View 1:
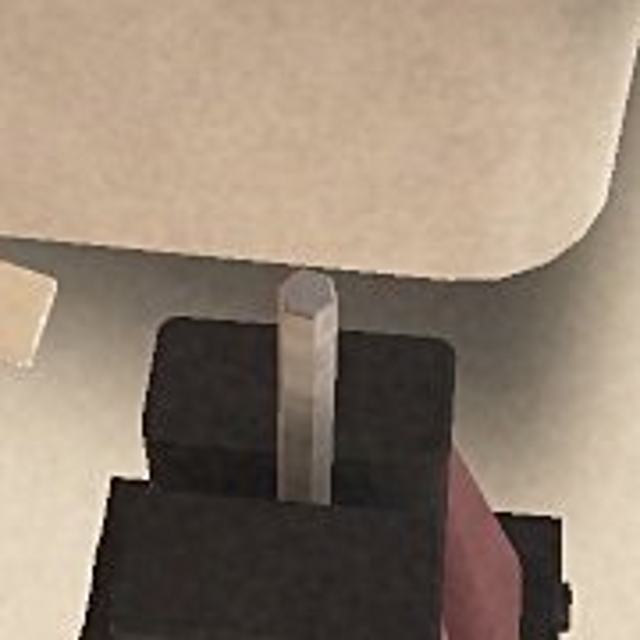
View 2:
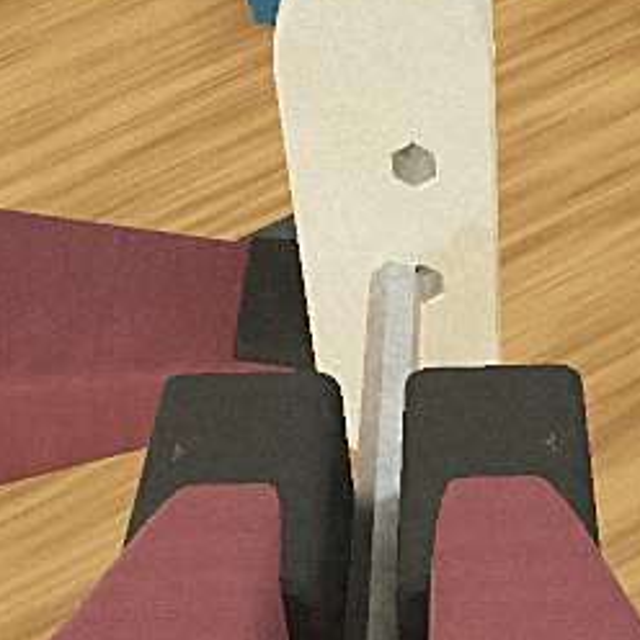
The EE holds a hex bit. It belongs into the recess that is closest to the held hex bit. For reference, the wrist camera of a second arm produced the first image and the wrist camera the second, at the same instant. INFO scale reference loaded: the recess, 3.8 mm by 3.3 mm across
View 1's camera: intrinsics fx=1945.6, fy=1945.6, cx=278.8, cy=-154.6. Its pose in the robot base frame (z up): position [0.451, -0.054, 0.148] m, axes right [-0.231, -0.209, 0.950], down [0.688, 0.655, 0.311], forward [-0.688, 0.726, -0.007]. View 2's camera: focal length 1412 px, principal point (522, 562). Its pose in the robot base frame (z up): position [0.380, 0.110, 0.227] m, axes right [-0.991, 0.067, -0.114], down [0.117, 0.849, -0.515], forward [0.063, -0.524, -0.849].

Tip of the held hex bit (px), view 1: (308, 292)
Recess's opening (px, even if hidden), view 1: (301, 110)
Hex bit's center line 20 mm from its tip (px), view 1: (304, 464)
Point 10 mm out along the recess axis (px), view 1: (299, 221)
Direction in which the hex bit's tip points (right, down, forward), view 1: [0.00, -0.71, -0.70]
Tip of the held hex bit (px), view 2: (395, 279)
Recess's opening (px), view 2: (413, 167)
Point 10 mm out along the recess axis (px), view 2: (411, 241)
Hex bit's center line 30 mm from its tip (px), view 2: (379, 606)
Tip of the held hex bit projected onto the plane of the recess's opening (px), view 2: (401, 160)
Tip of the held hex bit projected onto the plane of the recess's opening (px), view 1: (311, 124)
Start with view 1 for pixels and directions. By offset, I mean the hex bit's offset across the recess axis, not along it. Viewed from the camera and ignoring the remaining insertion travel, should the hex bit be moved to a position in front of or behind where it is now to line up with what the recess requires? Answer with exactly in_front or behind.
behind
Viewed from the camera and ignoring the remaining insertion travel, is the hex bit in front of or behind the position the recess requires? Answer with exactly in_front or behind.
in_front
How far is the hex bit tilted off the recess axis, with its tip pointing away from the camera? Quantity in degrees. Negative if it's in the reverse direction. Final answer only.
0.0
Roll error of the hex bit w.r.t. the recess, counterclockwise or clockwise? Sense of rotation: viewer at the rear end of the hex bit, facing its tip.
Counterclockwise
